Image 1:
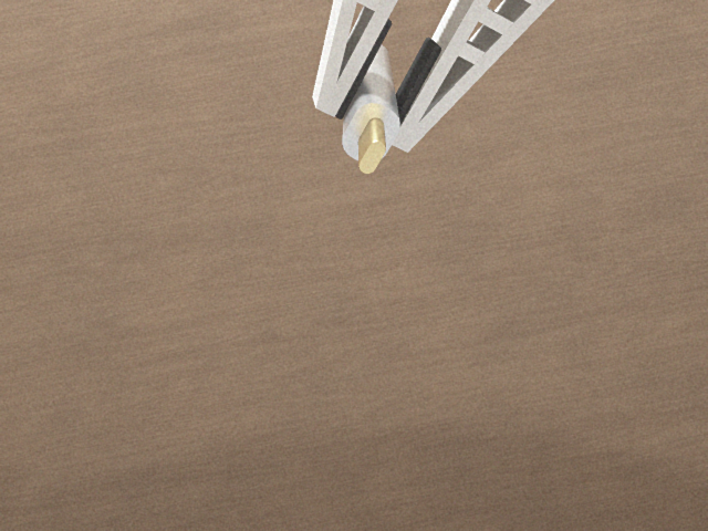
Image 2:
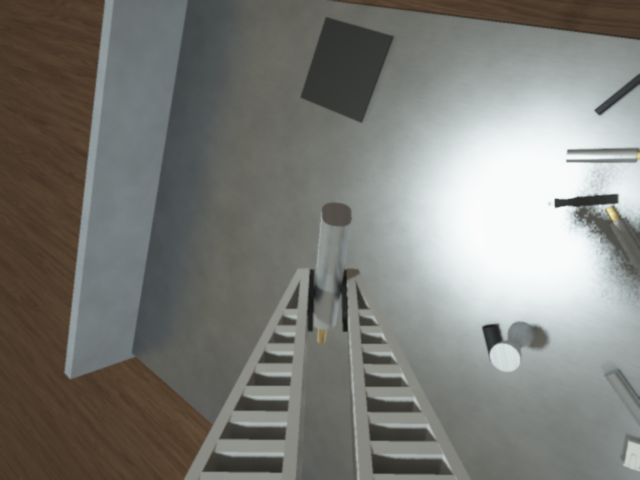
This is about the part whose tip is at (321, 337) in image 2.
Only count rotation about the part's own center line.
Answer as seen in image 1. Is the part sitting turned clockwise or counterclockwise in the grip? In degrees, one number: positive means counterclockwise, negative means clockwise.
-0.2

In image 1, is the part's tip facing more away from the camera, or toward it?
toward
